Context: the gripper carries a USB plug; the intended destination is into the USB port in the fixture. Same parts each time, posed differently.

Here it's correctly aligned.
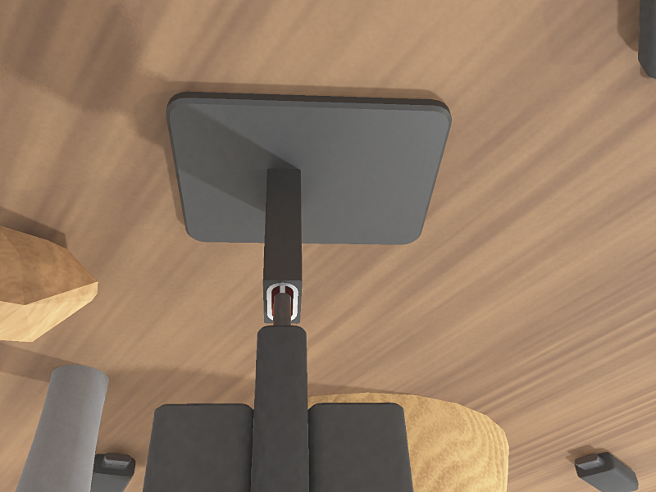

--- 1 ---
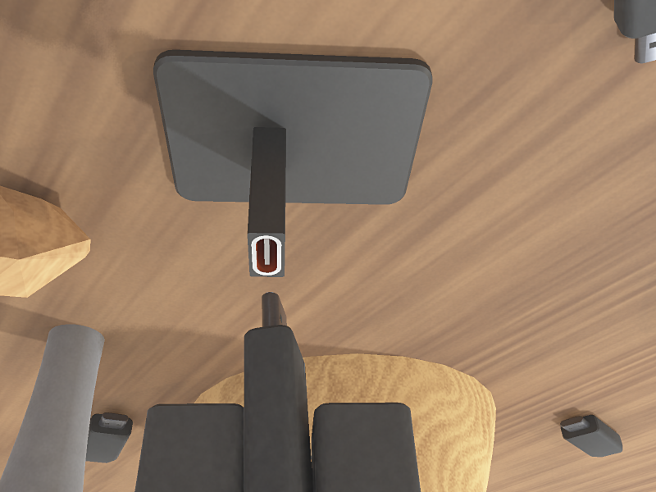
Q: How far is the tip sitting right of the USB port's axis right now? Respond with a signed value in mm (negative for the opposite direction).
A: +1.4

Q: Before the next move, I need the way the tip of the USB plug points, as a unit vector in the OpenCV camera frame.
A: [-0.08, -0.79, 0.60]

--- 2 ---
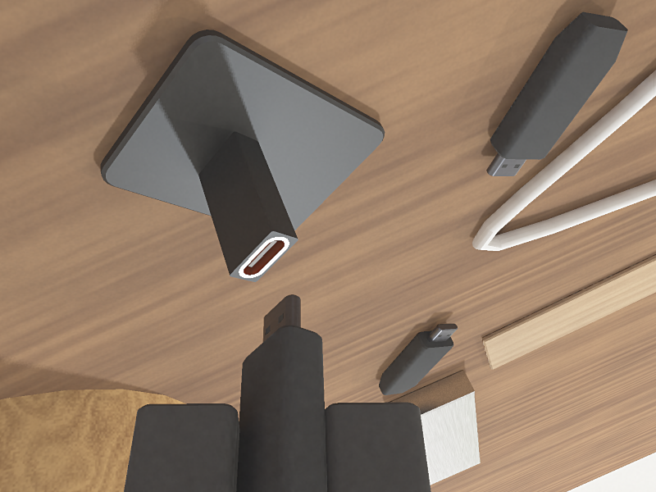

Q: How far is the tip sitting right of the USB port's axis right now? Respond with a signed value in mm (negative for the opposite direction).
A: 0.0

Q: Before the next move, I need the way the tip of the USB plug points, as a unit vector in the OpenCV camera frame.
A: [-0.04, -0.77, 0.63]
